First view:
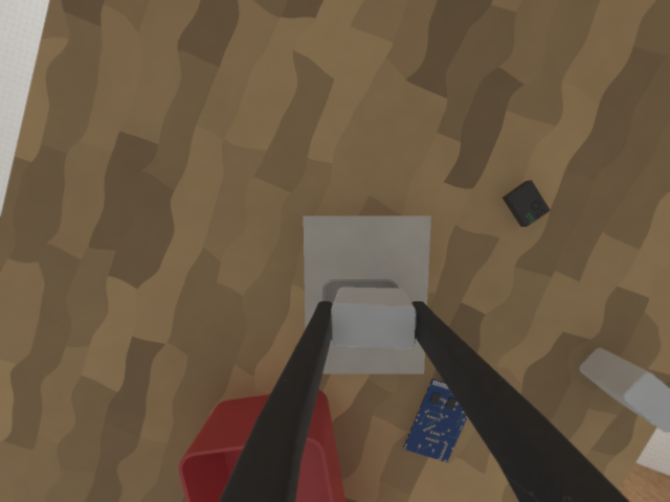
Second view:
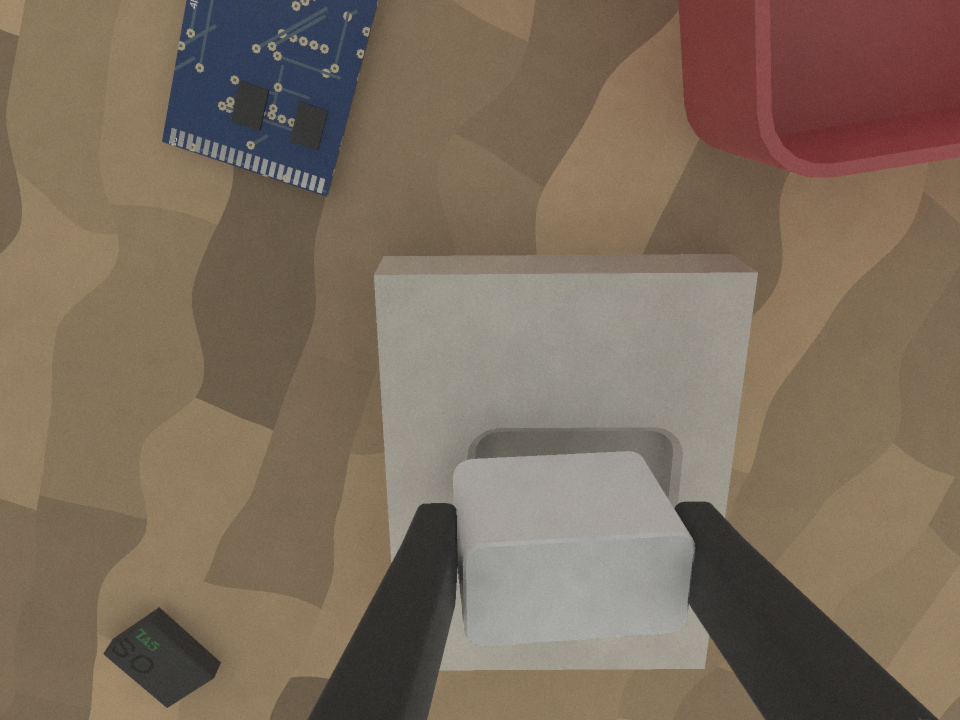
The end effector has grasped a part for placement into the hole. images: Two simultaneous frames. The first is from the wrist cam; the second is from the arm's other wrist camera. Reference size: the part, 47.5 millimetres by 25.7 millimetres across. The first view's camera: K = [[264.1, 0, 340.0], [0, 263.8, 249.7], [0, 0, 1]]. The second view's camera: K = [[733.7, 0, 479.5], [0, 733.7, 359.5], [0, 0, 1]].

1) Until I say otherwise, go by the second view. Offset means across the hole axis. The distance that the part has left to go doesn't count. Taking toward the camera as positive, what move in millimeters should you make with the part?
-1.8 mm
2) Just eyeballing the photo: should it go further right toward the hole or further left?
It should go further right.
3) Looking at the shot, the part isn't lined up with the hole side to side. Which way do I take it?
Right
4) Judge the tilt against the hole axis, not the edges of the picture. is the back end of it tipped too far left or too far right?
right
